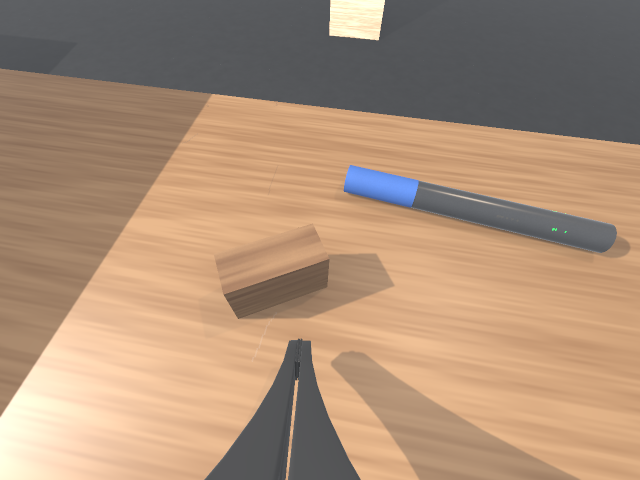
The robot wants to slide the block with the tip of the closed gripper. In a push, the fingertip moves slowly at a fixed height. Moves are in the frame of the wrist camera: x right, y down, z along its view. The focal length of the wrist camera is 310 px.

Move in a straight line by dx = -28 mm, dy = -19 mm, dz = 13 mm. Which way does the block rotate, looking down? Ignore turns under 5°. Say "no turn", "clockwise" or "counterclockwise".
clockwise
